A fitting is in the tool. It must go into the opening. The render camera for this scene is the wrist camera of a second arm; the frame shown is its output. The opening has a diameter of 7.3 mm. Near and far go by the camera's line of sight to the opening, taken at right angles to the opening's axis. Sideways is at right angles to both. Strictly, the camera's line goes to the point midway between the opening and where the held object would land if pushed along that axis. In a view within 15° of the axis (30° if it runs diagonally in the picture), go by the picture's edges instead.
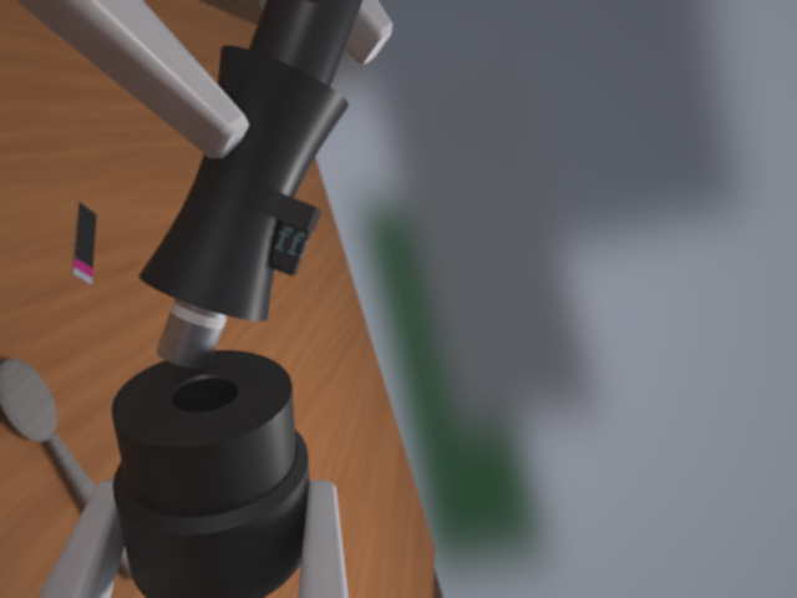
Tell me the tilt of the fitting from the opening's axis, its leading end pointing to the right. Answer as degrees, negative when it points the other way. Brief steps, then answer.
Leading end at (182, 359)
30 mm back along its center line: (269, 125)
If it were straight, that would be at (145, 102)
The difference has a component of 124.4 px to the right
At about 9.44 px/mm, that's 124.4 / 9.44 = 13.2 mm
Its rear end leans asin(13.2 / 30) = 26° that way, so its leading end points to the left
=> -26
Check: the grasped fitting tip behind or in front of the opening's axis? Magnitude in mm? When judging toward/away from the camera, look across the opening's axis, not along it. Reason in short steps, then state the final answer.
Leading end at (182, 359), opening at (205, 392)
Gap along the axis ≈ 2.0 mm
Pushed straight in, it lands at (184, 373)
Its miss has a component of 22.4 px away from the viewer
Scale that way ≈ 4.33 px/mm
Offset = 22.4 / 4.33 = 5.2 mm
=> behind, 5.2 mm
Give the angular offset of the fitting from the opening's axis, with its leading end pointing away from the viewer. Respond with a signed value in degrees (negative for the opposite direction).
-12
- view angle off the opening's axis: 58 degrees
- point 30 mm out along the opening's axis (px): (171, 129)
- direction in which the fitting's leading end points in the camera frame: [-0.37, 0.93, 0.07]
